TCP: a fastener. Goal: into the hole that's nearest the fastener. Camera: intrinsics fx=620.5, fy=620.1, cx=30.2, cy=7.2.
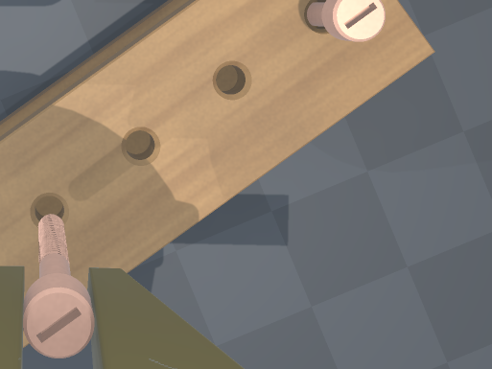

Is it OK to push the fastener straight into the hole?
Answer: Yes. It's lined up and straight, so push it straight in.
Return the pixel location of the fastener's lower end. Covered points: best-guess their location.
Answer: [51, 226]
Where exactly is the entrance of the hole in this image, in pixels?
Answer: [49, 212]
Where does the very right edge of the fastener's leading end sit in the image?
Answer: [63, 225]
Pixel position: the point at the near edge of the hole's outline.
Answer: [48, 197]
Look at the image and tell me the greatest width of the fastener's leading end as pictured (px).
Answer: 26
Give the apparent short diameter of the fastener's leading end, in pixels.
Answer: 25
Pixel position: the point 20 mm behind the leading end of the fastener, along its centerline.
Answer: [54, 273]
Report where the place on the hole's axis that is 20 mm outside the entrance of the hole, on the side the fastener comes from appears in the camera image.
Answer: [52, 251]
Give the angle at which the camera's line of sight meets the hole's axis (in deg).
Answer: 18
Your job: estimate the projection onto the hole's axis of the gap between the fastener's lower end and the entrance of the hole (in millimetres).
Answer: 8.3
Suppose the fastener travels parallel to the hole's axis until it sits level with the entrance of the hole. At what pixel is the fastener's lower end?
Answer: [50, 211]
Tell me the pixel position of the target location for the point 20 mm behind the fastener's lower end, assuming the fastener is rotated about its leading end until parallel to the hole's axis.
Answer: [54, 272]
